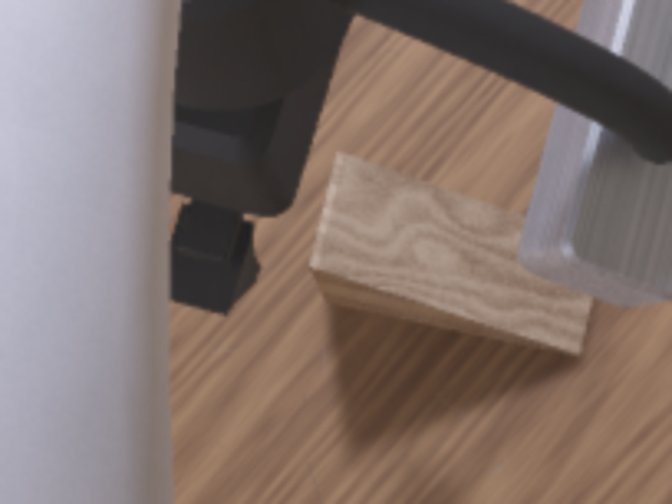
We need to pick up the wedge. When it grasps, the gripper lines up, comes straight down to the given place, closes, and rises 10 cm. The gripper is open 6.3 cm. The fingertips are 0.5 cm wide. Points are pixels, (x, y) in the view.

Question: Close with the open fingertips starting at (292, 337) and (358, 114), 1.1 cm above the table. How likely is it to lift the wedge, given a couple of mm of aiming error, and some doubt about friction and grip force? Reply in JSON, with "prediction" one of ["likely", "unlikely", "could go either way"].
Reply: {"prediction": "could go either way"}
